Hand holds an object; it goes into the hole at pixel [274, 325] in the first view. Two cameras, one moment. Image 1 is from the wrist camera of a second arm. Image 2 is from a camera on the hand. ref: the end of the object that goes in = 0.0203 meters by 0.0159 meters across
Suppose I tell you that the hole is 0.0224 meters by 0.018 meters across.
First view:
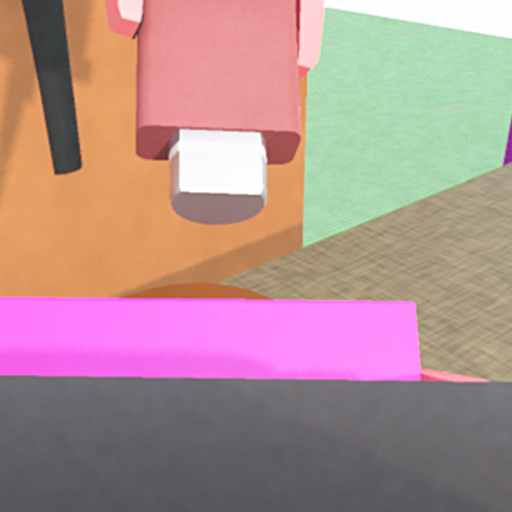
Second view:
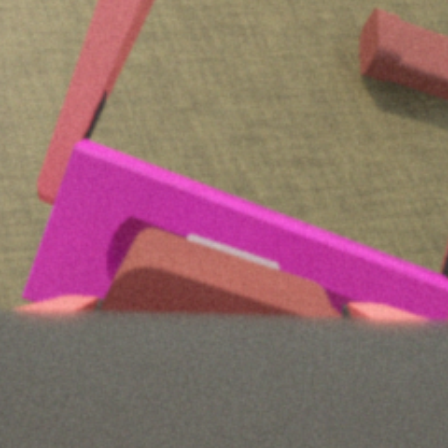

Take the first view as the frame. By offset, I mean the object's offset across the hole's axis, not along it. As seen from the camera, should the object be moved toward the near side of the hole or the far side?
far
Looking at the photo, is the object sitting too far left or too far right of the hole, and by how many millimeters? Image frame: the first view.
Too far left, 11 mm
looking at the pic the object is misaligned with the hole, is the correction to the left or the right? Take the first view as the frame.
to the right
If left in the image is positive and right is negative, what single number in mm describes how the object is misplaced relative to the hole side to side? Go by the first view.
+11 mm
